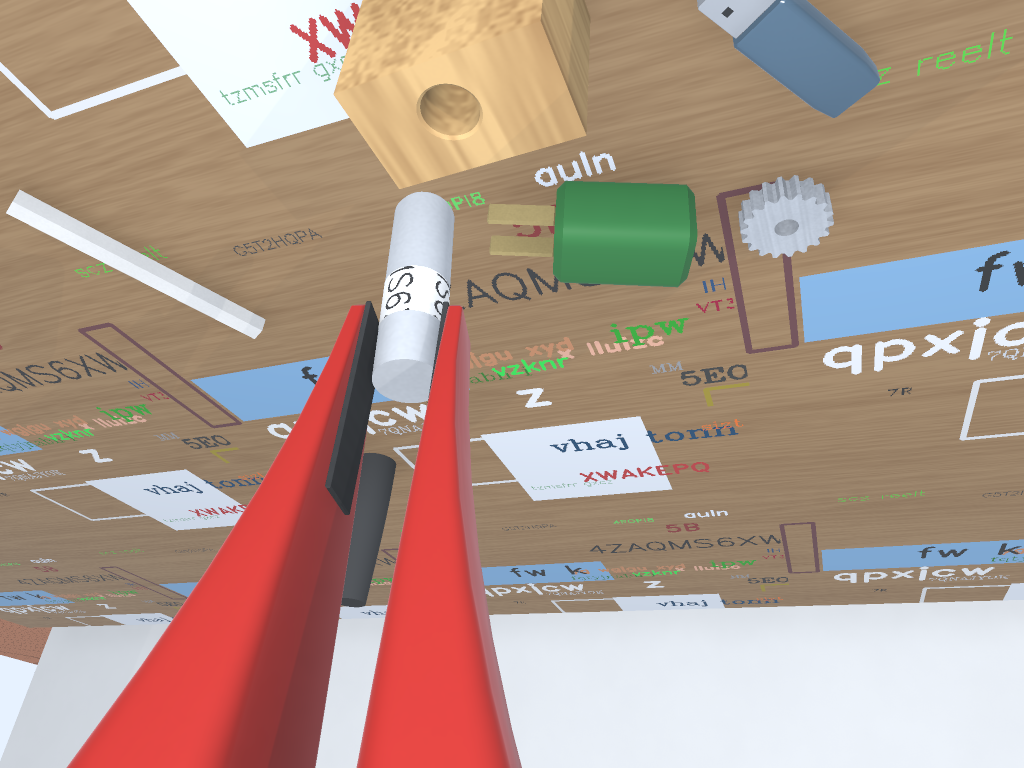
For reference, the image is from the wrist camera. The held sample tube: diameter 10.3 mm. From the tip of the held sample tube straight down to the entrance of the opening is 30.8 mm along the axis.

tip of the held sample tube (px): [424, 213]
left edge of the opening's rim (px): [419, 106]
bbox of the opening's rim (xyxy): [419, 86, 479, 137]
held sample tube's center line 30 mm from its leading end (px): [411, 344]
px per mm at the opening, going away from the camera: 4.2
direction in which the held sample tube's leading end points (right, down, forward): [0.00, -0.80, 0.60]
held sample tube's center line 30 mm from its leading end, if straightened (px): [398, 355]
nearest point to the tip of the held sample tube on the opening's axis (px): [429, 226]
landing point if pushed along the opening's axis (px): [446, 99]
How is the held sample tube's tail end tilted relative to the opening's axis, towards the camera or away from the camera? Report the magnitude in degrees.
towards, 6°
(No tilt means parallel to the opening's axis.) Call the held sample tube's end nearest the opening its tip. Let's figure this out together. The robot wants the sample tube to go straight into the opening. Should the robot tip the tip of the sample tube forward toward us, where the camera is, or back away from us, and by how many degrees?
Forward toward us, 6 degrees.
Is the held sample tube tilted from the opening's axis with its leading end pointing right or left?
left
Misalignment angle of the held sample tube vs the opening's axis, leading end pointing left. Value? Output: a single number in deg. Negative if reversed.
3
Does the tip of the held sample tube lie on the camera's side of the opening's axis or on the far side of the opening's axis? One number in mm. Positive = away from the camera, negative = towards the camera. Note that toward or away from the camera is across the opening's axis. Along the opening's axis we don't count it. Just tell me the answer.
-3
